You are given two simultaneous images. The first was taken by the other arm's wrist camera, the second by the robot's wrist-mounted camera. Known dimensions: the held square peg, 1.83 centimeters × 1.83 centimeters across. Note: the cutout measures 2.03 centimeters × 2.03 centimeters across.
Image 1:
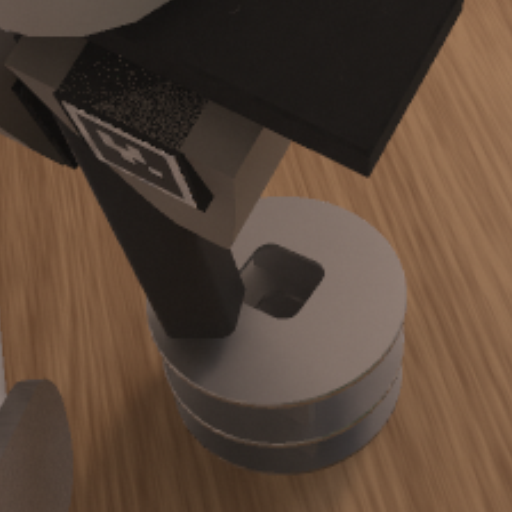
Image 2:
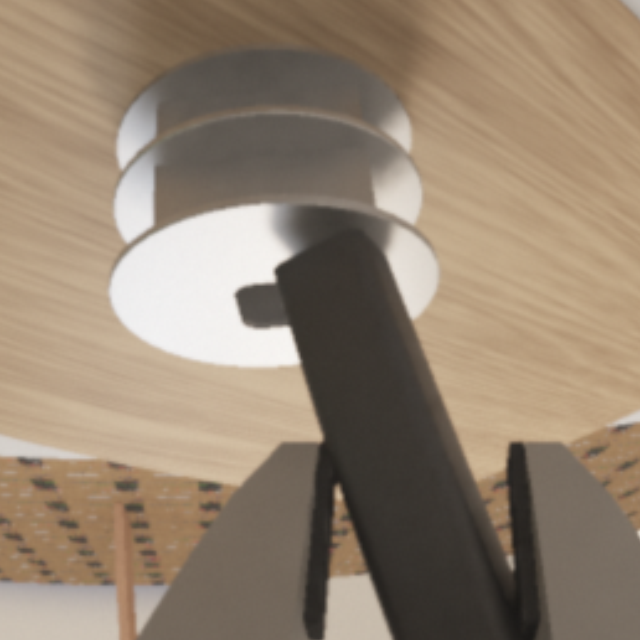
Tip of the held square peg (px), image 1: (205, 309)
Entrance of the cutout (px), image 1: (276, 280)
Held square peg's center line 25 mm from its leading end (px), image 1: (172, 236)
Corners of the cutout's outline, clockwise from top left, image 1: (264, 238), (331, 268), (289, 324), (221, 292)
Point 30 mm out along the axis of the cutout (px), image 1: (265, 197)
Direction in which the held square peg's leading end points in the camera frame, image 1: [0.16, 0.57, 0.80]
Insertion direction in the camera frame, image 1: [0.02, 0.51, 0.86]
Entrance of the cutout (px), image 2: (287, 305)
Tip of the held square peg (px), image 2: (331, 266)
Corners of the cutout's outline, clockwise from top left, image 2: (230, 285), (335, 275), (338, 322), (243, 331)
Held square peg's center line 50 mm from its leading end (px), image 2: (423, 524)
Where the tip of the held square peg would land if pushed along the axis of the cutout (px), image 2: (330, 255)
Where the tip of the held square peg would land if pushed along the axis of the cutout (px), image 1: (206, 315)
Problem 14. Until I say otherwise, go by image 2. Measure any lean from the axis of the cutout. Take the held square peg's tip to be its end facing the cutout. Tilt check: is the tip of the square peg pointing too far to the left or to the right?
left
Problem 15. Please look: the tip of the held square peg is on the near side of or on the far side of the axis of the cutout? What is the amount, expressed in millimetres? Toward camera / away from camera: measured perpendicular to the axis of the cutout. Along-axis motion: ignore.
Near side, 17.8 mm
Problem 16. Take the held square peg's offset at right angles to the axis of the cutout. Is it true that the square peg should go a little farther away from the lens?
Yes
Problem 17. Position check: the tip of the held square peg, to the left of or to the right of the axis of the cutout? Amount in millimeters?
Right, 9.3 mm
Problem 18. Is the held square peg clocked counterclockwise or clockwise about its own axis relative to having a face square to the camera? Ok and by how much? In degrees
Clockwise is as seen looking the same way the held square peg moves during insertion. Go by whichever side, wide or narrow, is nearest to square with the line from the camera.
Counterclockwise, 15°
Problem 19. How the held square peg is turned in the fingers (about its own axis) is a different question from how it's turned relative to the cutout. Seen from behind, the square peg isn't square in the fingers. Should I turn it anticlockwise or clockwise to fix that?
clockwise
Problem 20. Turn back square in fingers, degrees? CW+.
+19°
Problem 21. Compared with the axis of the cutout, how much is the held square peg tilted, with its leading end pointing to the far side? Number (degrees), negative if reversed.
0
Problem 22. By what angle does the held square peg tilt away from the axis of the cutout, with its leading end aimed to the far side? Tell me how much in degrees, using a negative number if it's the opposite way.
0
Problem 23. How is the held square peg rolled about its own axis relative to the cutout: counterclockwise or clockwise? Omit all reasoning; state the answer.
Counterclockwise
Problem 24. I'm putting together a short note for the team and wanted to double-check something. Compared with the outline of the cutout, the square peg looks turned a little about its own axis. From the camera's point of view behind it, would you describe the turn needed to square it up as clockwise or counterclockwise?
Clockwise
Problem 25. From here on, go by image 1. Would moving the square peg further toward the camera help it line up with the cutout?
No
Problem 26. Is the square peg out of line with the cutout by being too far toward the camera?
Yes
